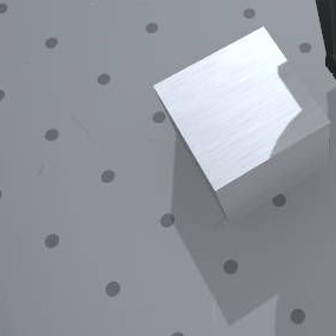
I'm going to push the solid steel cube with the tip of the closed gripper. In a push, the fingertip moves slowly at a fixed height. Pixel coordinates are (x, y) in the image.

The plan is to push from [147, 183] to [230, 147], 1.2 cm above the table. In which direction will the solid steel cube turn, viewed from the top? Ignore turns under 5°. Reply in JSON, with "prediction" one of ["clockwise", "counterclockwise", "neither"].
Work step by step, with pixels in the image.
In the image, it goes mostly right.
The center of mass is at [246, 127]. Projected to the push's height, it's at [248, 138].
The push's line passes through the center of mass.
Pushing right, through the center of mass, slides it with almost no turn.
Answer: {"prediction": "neither"}
